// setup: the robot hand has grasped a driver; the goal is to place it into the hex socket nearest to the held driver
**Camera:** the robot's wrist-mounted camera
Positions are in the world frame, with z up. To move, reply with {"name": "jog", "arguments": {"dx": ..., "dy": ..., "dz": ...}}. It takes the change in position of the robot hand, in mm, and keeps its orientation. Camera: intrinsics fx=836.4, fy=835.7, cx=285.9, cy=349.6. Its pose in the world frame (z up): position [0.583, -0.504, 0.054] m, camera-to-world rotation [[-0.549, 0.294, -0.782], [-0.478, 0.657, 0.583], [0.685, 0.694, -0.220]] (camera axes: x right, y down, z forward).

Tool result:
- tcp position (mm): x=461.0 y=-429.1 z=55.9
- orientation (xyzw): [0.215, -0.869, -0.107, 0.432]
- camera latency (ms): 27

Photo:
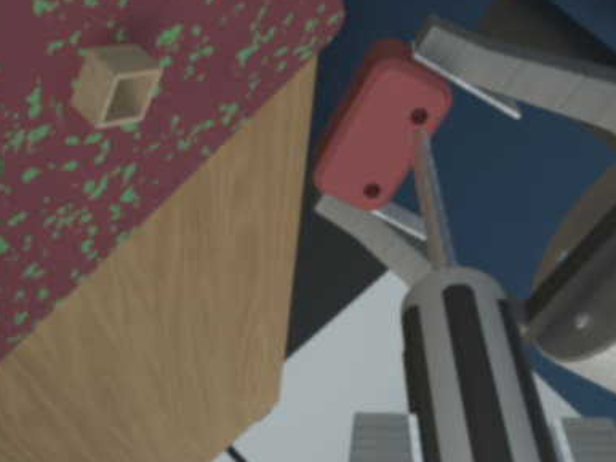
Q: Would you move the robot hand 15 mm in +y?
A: {"name": "jog", "arguments": {"dx": 0.0, "dy": 15.0, "dz": 0.0}}
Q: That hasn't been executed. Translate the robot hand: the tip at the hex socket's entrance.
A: {"name": "jog", "arguments": {"dx": -9.5, "dy": -0.8, "dz": -5.9}}
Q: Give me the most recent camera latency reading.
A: 27 ms
